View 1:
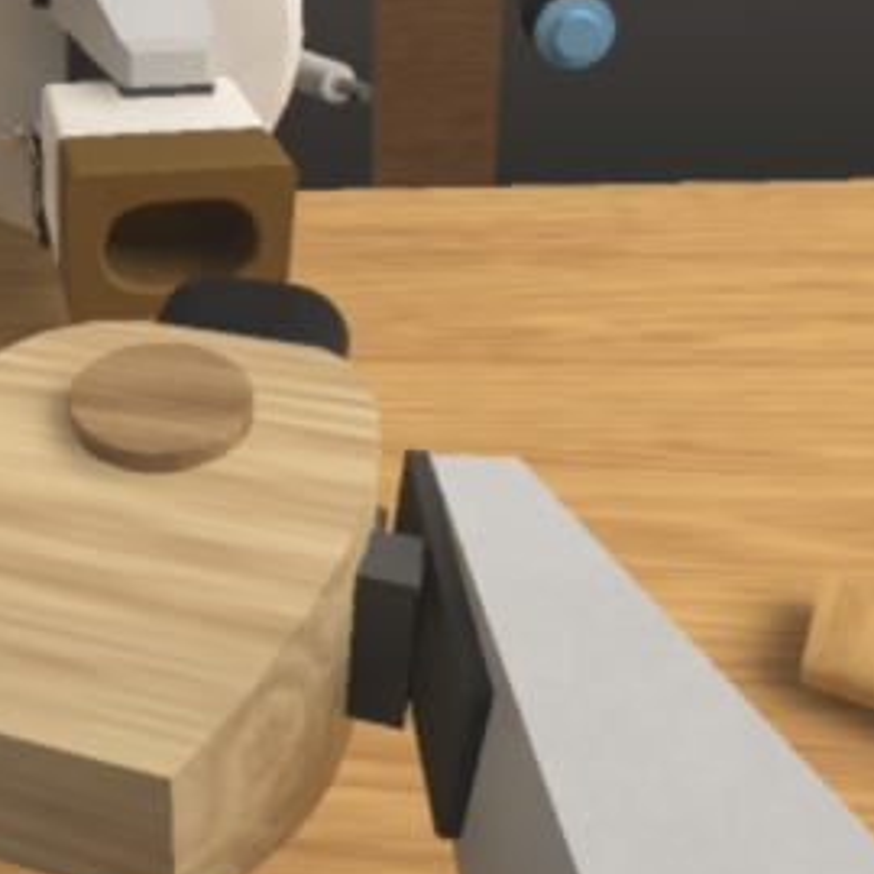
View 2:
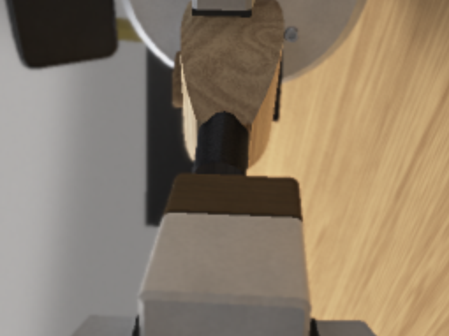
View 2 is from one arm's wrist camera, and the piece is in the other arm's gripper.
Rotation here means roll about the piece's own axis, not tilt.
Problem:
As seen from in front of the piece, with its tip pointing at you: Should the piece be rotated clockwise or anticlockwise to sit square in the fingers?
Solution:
Anticlockwise
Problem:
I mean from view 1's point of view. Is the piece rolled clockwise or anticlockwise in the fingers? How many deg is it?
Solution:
3.0° anticlockwise
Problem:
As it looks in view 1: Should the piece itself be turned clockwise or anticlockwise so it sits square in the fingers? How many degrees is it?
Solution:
3.0° clockwise
